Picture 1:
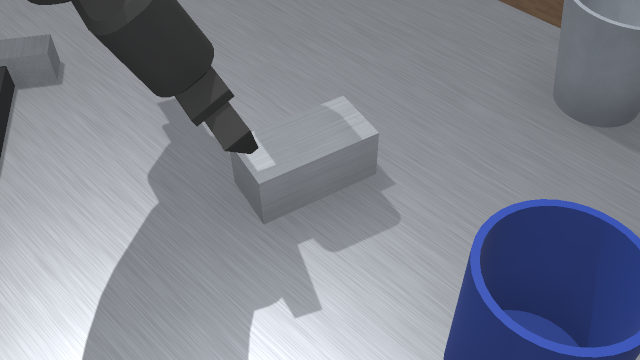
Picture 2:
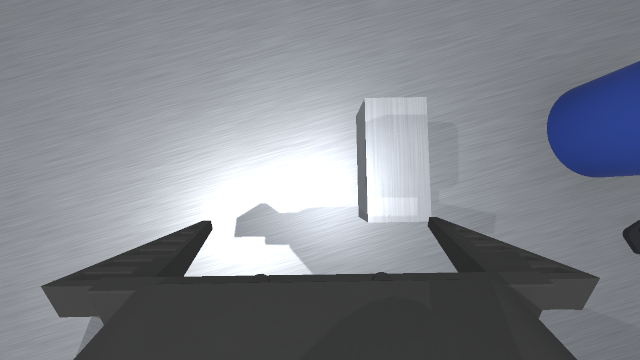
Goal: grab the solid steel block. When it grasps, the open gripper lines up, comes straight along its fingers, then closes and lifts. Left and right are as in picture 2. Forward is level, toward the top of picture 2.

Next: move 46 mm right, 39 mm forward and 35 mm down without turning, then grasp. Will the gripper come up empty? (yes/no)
no

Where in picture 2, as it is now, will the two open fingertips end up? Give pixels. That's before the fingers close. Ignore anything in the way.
(307, 158) and (471, 156)

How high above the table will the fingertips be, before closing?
15 mm

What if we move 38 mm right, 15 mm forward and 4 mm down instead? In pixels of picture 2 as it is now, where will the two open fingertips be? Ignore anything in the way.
(288, 195) and (496, 192)

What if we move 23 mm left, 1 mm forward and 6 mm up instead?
(159, 223) and (387, 220)
